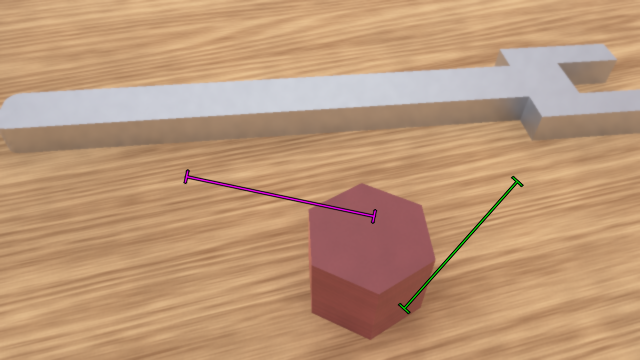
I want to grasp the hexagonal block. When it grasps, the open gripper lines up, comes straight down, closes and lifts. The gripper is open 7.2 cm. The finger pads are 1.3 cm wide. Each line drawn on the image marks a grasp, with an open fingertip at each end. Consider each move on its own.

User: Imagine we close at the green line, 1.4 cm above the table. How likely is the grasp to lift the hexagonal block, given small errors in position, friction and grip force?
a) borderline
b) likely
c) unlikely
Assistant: c

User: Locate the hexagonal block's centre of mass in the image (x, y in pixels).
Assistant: (365, 259)

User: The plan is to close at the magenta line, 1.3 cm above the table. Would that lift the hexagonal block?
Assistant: No.
